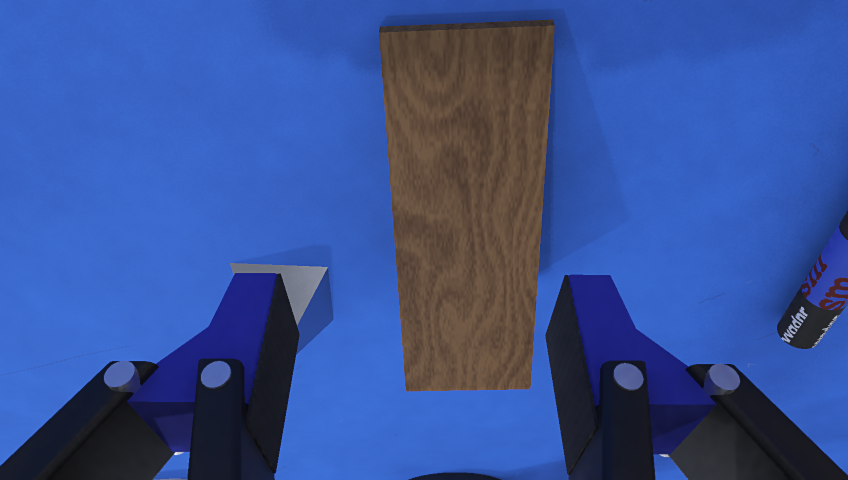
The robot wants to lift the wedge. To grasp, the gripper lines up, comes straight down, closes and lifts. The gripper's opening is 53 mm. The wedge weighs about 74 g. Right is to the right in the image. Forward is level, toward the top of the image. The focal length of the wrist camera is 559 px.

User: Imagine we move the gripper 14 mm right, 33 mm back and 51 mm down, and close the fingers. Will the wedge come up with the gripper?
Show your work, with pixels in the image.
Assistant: Open fingertips: (383, 227) and (557, 228)
Their height above the table: 20 mm
Way in: clear.
The fingers overlap it by 8 mm from their tips.
Width at the pads: 44 mm
Once gripped, the pads press on it head-on.
Weight: about 74 g
Center of mass: (465, 253), 17 mm horizontally from the middle of where it's gripped
The pads can hold that.
Answer: Yes.

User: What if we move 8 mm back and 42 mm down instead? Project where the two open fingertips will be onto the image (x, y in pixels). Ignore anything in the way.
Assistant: (321, 188) and (524, 189)

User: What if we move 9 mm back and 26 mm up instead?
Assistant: (277, 448) and (566, 450)

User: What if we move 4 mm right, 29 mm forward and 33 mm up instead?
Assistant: (237, 392) and (664, 394)

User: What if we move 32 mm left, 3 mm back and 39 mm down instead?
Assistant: (191, 183) and (401, 185)

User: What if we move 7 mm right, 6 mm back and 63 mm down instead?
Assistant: (353, 133) and (539, 134)

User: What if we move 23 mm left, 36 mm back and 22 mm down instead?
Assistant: (244, 311) and (436, 312)
